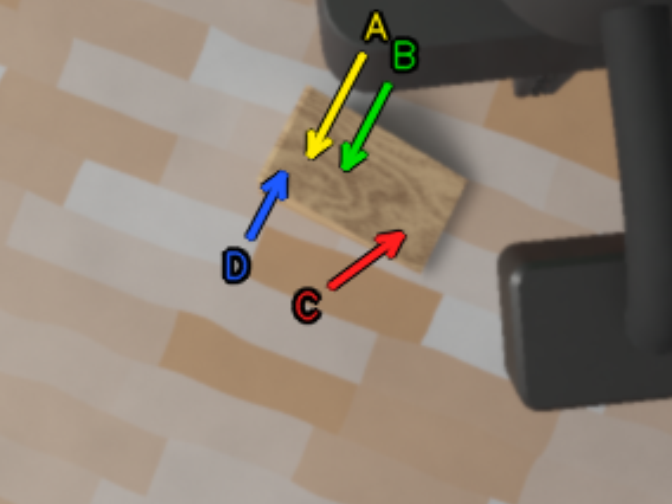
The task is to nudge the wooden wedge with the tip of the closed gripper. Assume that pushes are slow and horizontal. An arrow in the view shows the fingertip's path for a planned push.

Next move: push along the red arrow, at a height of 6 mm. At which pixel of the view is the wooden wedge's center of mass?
[342, 172]

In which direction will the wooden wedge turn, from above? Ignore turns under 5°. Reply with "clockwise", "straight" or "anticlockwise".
anticlockwise
